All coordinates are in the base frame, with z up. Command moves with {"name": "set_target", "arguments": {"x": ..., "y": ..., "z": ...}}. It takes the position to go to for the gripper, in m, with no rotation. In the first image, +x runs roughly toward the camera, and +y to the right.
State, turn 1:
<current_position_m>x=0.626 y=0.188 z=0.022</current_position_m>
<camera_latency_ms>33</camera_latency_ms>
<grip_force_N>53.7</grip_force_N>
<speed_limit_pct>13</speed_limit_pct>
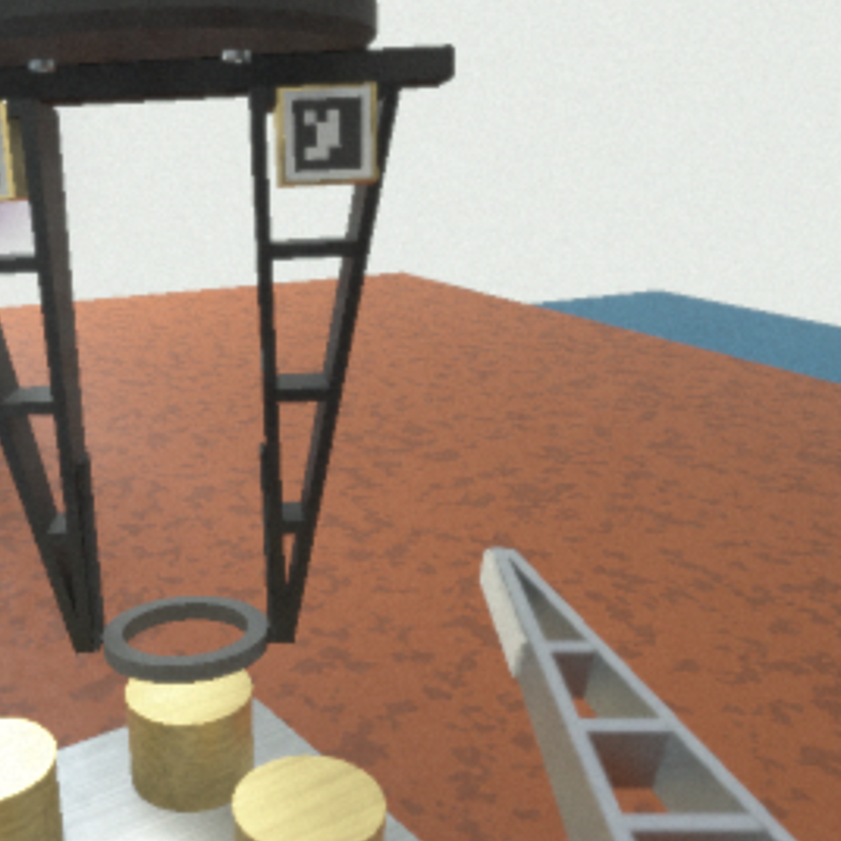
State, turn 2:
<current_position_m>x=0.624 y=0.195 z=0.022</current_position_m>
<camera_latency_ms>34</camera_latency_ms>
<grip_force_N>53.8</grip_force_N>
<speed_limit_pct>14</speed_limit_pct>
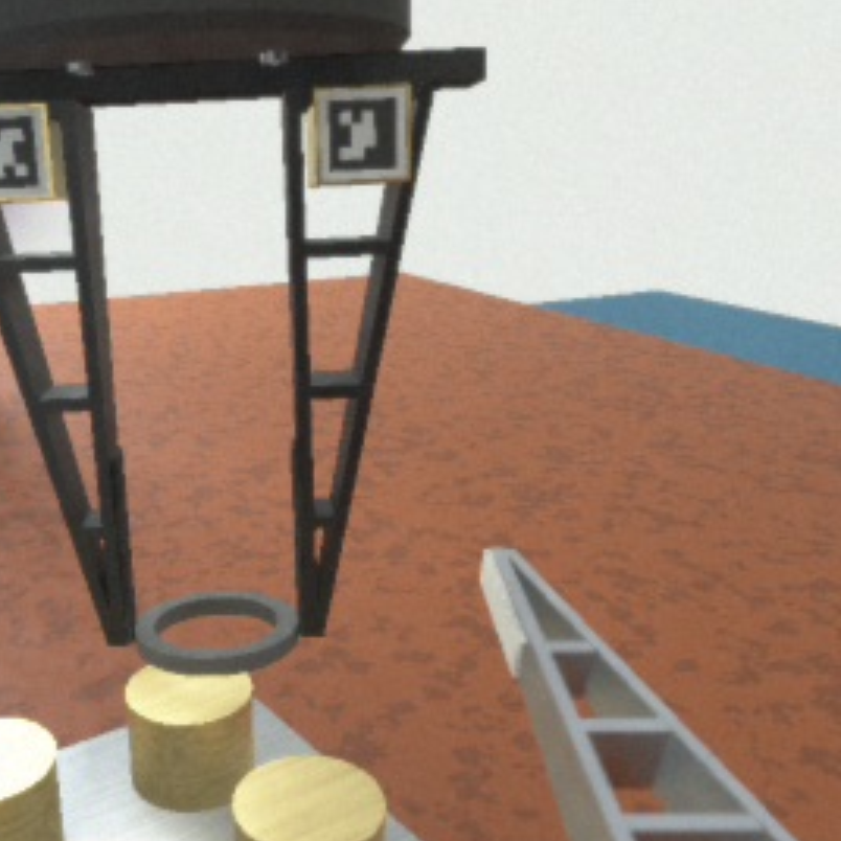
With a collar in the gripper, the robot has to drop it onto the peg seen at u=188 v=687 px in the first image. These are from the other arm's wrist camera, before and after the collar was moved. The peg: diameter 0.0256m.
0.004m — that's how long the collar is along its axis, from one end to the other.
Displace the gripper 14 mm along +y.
{"name": "set_target", "arguments": {"x": 0.624, "y": 0.209, "z": 0.022}}
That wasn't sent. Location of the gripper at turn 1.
x=0.626 y=0.188 z=0.022
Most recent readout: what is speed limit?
14%
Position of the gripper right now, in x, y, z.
x=0.624 y=0.195 z=0.022
